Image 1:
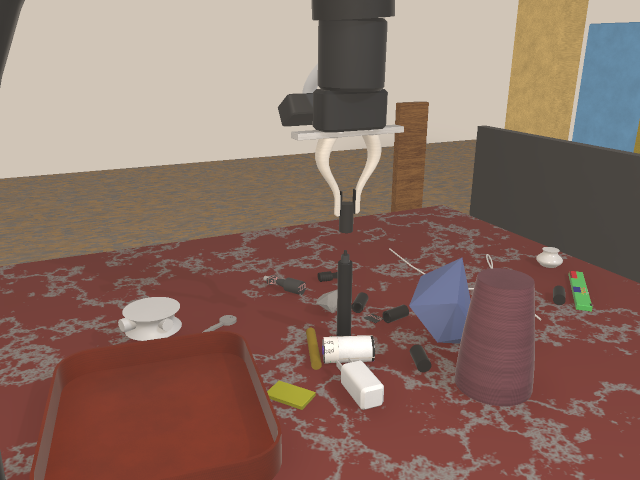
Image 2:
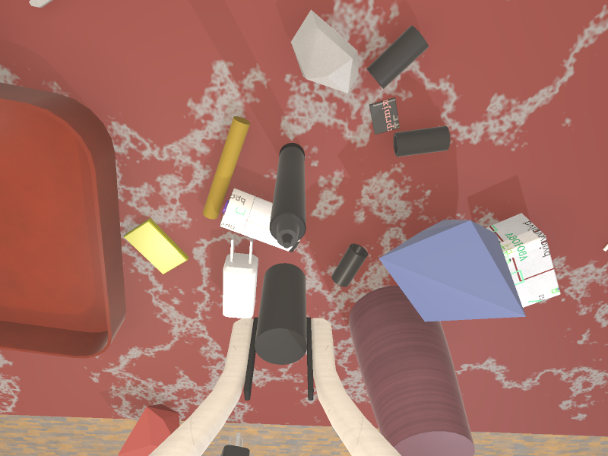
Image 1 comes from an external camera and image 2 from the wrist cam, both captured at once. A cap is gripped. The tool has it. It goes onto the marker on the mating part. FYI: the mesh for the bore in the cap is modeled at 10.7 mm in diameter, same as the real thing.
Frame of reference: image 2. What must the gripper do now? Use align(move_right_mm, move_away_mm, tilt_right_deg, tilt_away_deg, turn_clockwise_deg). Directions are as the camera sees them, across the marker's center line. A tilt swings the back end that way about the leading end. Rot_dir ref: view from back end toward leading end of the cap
align(0.0, -0.1, 0, 0, 0)
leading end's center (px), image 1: (345, 231)
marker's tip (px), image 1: (345, 250)
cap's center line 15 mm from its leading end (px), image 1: (346, 216)
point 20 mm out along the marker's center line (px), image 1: (345, 231)
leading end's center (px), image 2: (284, 279)
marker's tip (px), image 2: (286, 245)
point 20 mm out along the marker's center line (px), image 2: (284, 277)
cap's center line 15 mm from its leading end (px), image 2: (282, 310)
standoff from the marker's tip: 20.9 mm
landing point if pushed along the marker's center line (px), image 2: (286, 245)
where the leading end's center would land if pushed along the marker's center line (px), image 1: (345, 250)
